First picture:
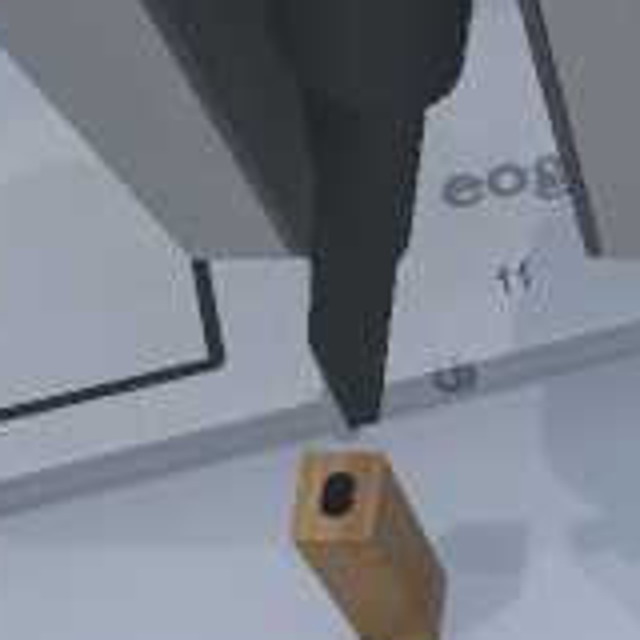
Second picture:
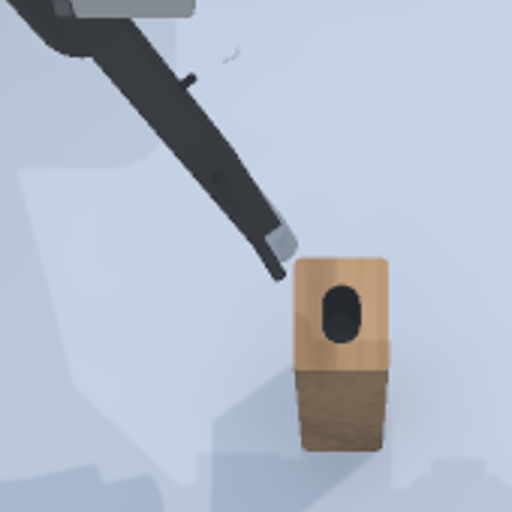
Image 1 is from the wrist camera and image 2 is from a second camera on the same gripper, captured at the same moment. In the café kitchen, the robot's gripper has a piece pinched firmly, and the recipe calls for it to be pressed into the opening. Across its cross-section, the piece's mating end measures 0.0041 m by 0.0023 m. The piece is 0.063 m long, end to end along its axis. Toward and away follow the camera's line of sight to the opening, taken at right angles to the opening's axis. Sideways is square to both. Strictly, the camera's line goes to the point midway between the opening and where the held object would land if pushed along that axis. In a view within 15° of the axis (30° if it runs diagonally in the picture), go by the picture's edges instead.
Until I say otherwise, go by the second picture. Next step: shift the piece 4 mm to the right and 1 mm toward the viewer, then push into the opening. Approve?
No. Swing the piece's tail end 20.3 deg to the right and 7.3 deg toward the viewer, pivoting on its tip. Roll it 30.1 deg clockwise, as seen from its tail end. Then make that move, and guide it straight in.
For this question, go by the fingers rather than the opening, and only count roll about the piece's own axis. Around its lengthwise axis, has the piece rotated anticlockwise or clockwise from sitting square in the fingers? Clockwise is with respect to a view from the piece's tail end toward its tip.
Anticlockwise
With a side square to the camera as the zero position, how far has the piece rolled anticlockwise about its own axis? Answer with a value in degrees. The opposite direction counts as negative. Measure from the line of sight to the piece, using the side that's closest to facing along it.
-5.7
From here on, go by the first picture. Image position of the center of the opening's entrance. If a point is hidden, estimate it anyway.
[337, 494]
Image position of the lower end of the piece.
[341, 421]
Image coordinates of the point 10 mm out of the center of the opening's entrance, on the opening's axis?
[296, 425]
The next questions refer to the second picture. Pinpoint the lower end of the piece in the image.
[277, 239]
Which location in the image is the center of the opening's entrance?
[341, 314]
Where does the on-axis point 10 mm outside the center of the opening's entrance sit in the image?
[341, 261]
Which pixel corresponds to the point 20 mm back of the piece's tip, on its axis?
[142, 73]
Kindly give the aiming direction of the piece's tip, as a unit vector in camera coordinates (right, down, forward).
[0.35, 0.28, 0.89]
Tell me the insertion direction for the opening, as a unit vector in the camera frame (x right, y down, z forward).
[0.00, 0.20, 0.98]
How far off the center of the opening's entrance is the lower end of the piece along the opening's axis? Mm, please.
12 mm
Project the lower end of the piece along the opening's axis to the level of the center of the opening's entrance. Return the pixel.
[284, 302]
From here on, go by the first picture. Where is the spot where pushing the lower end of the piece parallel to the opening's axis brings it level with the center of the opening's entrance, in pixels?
[385, 503]
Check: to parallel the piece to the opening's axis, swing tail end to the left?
Yes
